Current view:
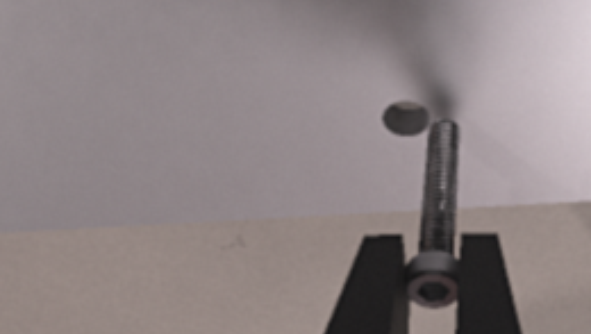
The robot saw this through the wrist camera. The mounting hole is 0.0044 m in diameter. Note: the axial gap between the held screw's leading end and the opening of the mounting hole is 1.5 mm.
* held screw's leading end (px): [444, 129]
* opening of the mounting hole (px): [406, 119]
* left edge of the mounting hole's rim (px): [382, 117]
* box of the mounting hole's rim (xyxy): [382, 101, 430, 136]
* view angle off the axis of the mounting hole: 43°
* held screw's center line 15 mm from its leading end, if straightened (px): [436, 258]
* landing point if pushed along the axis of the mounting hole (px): [445, 117]
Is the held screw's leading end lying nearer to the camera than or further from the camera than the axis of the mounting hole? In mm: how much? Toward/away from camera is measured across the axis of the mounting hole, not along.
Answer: nearer, 0.5 mm
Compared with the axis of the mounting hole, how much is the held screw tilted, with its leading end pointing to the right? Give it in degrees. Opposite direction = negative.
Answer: 0
